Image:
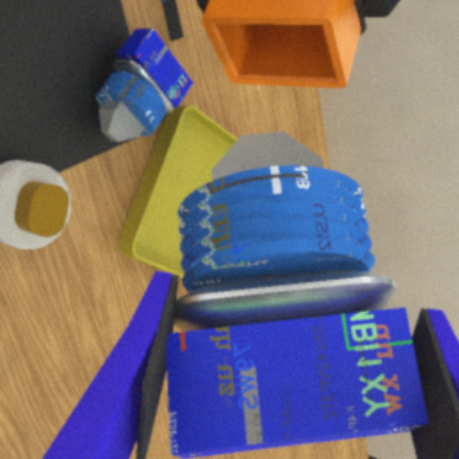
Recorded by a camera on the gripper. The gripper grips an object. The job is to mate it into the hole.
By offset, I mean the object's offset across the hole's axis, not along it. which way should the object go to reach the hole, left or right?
left
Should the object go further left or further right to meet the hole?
left
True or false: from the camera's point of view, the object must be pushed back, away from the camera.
True
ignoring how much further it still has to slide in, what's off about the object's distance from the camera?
it's too close
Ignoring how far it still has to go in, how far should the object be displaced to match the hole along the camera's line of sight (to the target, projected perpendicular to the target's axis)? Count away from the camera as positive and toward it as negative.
+2.5 mm
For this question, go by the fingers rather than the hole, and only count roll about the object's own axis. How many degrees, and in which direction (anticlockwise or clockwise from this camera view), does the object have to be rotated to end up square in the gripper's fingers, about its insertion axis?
7°, clockwise
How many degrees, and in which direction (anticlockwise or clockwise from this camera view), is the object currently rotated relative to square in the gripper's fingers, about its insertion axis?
7°, anticlockwise
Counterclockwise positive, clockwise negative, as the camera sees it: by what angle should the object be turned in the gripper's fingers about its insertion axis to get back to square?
-7°
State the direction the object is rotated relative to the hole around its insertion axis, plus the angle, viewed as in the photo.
clockwise, 15°
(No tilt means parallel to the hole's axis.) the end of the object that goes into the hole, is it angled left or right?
left
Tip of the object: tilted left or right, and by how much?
Left by 21°
